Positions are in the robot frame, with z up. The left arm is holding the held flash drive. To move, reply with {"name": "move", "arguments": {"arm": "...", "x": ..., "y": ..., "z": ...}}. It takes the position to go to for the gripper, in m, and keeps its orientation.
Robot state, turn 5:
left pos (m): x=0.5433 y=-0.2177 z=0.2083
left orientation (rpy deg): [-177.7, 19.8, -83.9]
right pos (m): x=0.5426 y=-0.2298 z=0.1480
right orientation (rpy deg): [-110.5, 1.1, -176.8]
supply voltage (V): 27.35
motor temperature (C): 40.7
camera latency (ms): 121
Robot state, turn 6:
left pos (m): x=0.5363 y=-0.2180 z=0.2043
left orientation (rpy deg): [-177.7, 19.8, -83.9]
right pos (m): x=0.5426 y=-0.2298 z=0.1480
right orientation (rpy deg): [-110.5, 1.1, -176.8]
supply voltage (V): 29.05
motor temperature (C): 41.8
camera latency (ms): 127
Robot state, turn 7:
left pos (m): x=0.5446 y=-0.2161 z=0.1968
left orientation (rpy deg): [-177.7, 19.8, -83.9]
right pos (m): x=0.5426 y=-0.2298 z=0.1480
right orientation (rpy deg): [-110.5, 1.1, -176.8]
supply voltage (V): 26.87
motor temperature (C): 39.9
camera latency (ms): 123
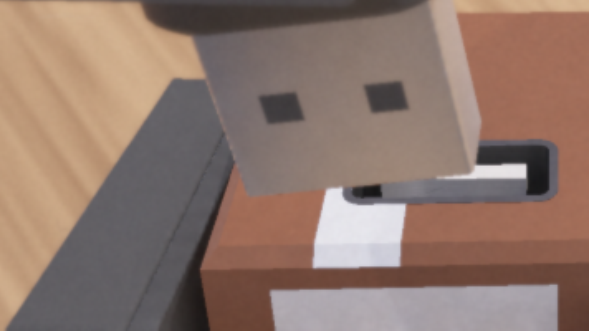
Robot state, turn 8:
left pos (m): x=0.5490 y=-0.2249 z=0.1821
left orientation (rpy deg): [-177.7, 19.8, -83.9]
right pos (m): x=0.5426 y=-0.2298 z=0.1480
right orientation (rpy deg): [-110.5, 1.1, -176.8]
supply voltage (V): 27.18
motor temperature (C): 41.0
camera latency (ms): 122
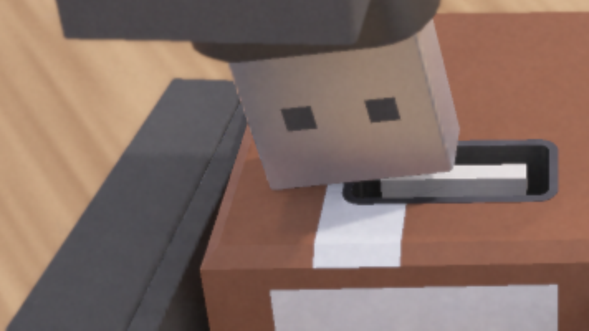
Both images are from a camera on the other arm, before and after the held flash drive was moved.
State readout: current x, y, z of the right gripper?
x=0.5426 y=-0.2298 z=0.1480
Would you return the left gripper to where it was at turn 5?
{"name": "move", "arguments": {"arm": "left", "x": 0.5433, "y": -0.2177, "z": 0.2083}}
